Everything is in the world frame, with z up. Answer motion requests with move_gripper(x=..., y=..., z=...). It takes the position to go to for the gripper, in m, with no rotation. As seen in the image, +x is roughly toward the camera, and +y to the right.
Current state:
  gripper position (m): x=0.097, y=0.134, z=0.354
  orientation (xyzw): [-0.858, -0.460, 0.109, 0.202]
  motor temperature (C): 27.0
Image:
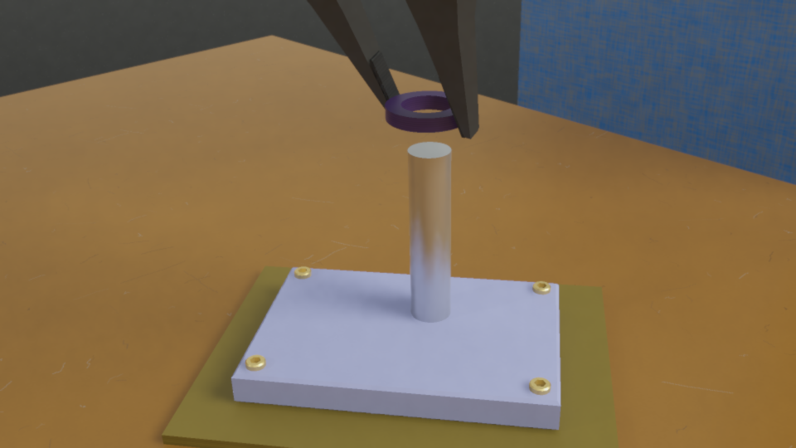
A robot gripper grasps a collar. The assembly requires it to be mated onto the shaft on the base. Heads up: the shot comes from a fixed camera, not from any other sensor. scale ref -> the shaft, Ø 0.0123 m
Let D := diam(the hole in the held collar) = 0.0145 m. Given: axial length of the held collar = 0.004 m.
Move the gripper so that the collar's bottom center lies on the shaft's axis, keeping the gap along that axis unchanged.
move_gripper(x=0.096, y=0.134, z=0.354)
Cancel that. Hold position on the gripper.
move_gripper(x=0.097, y=0.134, z=0.354)
